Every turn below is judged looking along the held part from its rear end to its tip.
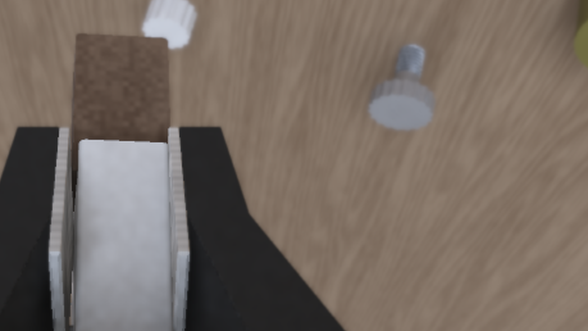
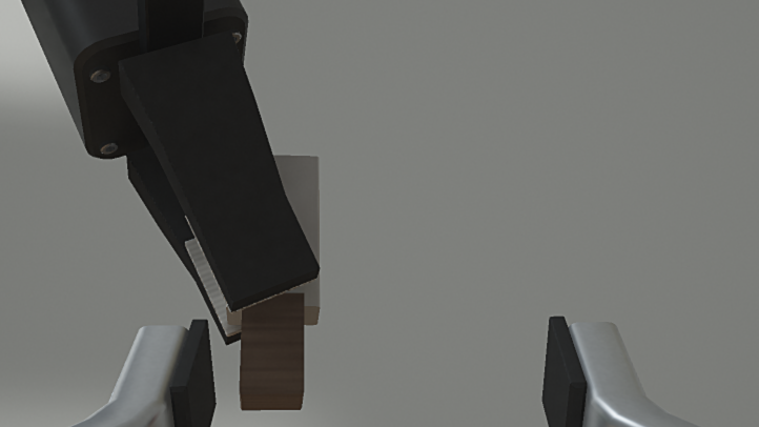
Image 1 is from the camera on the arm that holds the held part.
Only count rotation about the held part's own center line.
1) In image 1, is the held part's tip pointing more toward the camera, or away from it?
away
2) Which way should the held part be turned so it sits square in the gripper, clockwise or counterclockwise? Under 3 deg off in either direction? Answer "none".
counterclockwise
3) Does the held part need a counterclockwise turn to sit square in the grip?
yes
